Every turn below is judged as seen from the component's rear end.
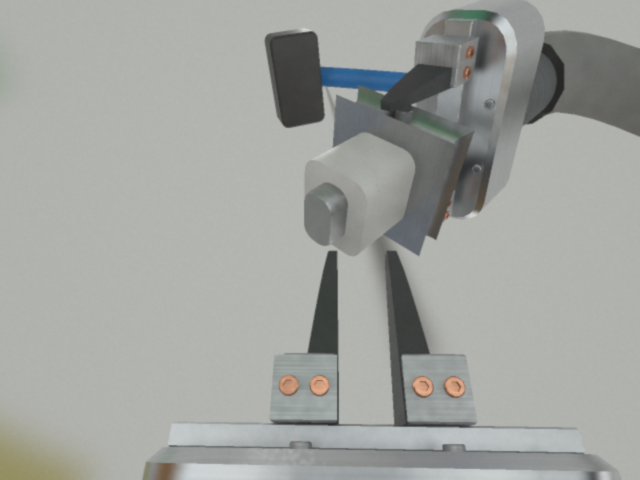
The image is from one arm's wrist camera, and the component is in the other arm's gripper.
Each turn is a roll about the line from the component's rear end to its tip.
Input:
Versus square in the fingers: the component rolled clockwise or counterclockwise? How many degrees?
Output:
counterclockwise, 9°
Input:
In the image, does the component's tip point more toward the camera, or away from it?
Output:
toward
